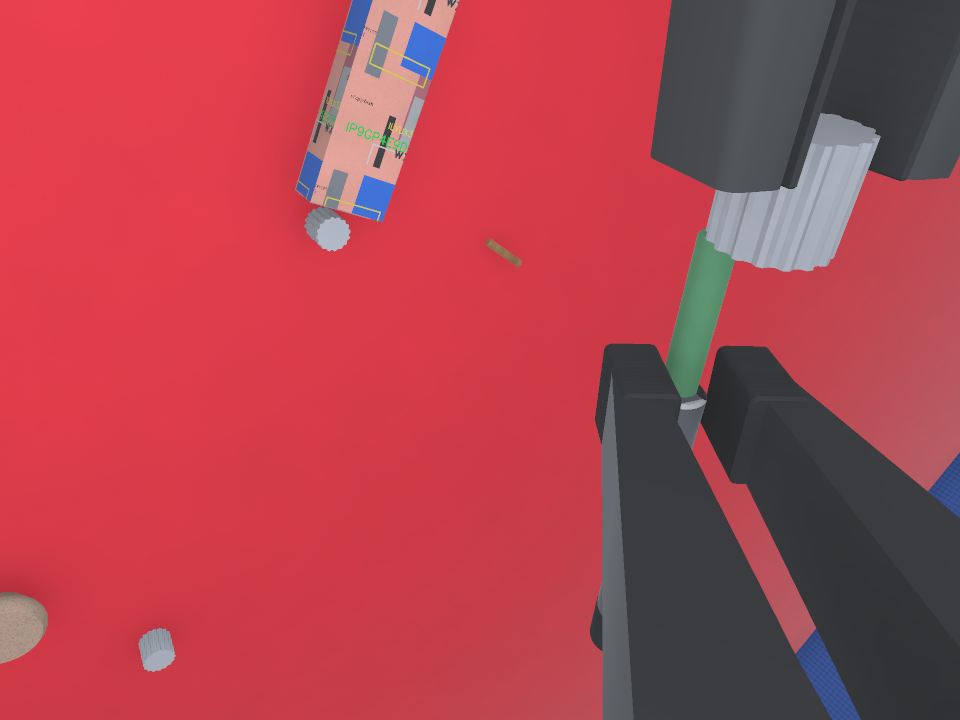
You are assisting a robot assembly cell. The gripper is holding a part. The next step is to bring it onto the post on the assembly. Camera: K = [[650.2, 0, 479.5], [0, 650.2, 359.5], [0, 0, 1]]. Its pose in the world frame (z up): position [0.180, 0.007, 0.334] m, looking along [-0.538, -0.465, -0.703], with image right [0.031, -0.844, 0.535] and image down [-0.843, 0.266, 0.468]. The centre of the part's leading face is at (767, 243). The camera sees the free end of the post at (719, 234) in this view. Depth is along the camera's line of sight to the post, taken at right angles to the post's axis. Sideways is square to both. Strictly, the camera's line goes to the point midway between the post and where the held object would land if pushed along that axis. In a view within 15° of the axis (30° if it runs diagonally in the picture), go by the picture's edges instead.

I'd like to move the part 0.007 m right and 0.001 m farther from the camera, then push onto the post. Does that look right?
No. That move goes the wrong way. Swing the part's back end 2 degrees farther from the camera, pivoting on its leading end. Move the part 0.007 m left and 0.001 m farther from the camera. Then slide it straight on.
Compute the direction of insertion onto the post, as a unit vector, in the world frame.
[-1.00, 0.01, -0.03]
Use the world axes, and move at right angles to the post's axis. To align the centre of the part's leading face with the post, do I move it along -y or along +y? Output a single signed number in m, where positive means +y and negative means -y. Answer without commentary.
0.003
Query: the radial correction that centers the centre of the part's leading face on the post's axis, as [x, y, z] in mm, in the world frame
[0.2, 2.8, -6.2]
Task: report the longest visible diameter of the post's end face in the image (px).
37
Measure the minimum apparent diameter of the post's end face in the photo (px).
12
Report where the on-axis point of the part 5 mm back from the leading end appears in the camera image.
(778, 209)
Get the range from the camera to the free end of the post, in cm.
10.4 cm
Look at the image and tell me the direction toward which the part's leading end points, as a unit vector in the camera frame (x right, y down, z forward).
[-0.03, 0.81, 0.58]
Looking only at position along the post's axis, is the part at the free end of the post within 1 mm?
yes
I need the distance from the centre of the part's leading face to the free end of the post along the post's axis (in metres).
0.000
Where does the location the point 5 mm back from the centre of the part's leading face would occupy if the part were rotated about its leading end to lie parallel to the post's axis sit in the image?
(778, 209)
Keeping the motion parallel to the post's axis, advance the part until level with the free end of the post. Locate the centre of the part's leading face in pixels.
(766, 246)
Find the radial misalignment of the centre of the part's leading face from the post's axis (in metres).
0.007
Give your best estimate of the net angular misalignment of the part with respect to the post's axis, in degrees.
2
